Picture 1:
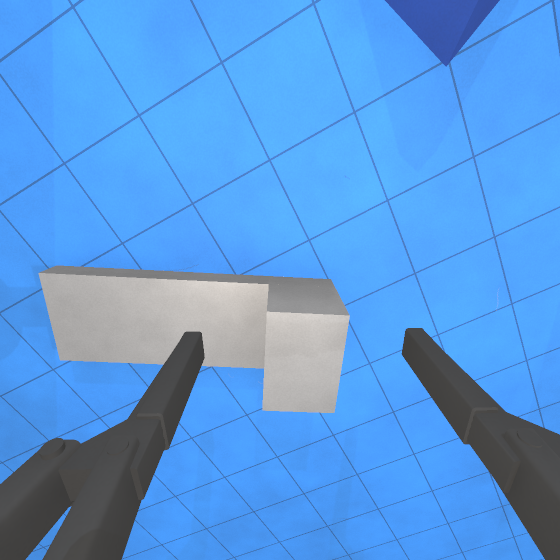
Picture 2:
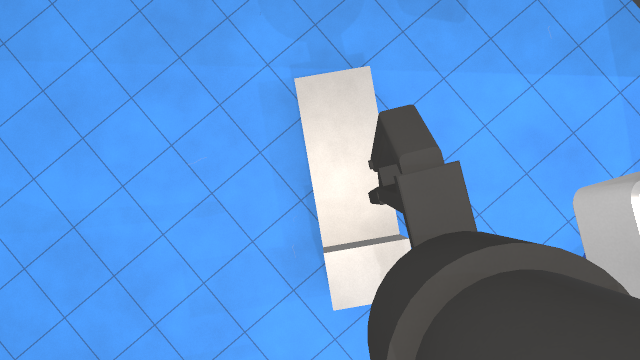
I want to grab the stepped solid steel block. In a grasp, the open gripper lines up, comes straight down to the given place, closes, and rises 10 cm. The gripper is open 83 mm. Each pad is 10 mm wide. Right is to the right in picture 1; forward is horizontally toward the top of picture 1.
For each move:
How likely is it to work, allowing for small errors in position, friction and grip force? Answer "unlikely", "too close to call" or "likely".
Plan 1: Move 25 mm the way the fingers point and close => too close to call
